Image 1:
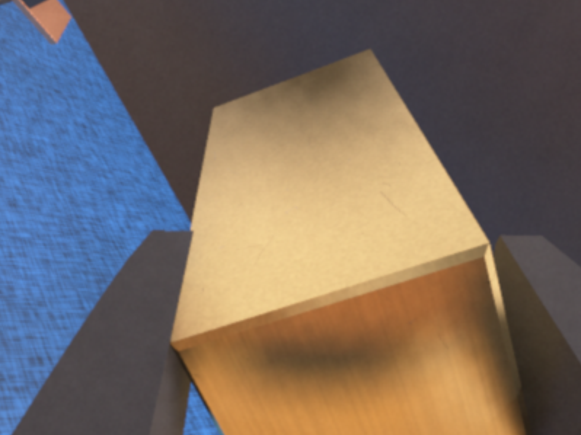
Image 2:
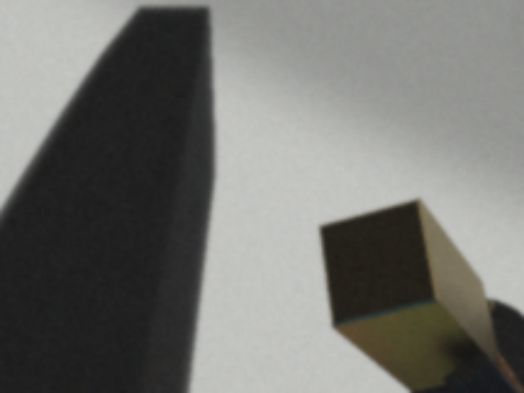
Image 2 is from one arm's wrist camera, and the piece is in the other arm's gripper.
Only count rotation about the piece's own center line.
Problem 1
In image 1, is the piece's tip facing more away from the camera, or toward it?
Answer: Away
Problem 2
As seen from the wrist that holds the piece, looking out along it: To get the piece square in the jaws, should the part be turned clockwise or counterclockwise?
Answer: Clockwise
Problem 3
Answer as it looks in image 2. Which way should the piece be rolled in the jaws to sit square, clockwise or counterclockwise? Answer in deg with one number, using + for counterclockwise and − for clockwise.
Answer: 21
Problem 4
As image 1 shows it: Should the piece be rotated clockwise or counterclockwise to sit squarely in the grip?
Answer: Clockwise
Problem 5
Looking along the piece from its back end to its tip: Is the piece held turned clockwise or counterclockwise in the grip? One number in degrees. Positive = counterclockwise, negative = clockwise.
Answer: 21
